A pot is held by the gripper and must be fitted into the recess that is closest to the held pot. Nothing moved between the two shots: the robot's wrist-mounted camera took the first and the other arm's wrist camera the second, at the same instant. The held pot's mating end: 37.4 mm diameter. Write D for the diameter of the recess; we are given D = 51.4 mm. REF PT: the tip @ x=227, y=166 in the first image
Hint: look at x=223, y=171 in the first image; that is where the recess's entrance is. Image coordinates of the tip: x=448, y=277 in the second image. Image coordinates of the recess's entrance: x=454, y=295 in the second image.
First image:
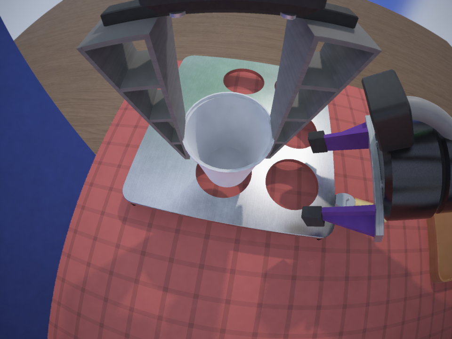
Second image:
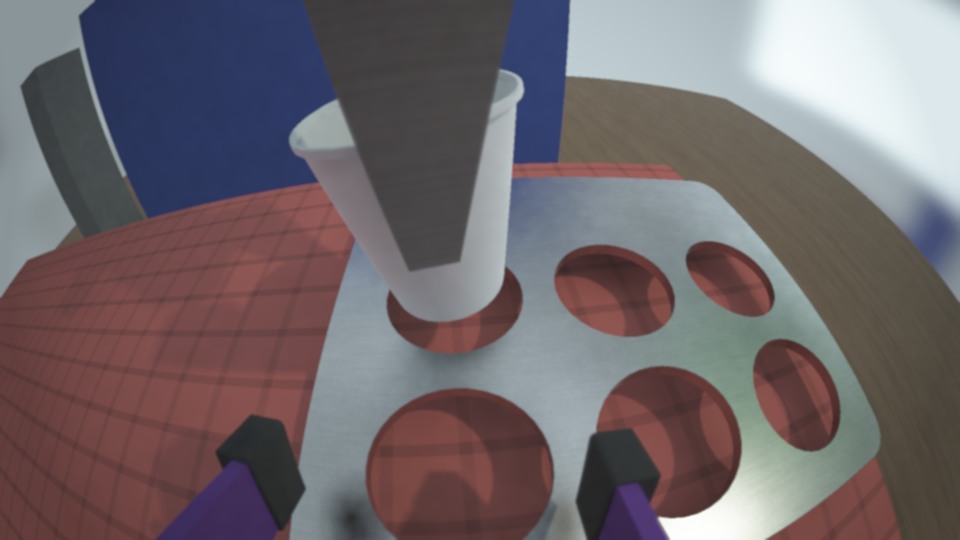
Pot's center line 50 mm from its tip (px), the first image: x=228, y=137
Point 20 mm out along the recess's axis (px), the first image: x=223, y=160
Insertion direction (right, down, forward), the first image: [-0.01, 0.47, 0.88]
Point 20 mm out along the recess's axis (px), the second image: x=449, y=254
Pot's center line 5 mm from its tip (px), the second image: x=445, y=267
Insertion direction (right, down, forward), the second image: [0.02, 0.73, 0.68]
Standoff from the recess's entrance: 1.25 cm
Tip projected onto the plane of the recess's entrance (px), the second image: x=451, y=301
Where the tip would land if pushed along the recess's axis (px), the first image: x=226, y=172

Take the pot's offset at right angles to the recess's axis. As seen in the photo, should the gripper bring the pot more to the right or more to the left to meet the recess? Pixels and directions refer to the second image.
It should bring it more to the right.

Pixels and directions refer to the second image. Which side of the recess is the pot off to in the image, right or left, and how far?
Left, 1.2 mm

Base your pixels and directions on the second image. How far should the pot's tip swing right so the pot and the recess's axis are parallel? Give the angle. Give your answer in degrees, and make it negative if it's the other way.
-6

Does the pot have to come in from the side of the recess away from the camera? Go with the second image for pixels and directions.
No
